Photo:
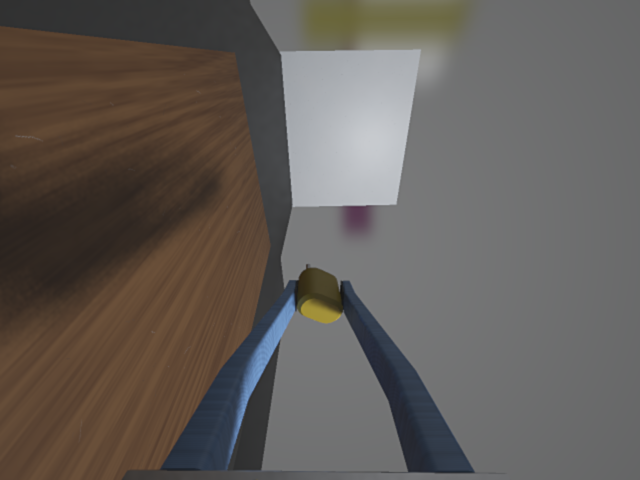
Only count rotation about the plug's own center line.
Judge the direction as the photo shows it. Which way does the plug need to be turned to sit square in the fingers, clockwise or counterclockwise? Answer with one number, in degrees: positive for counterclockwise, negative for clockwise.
30.3
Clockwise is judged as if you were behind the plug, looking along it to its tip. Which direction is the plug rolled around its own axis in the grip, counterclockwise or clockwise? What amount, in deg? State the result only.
30.3 degrees clockwise
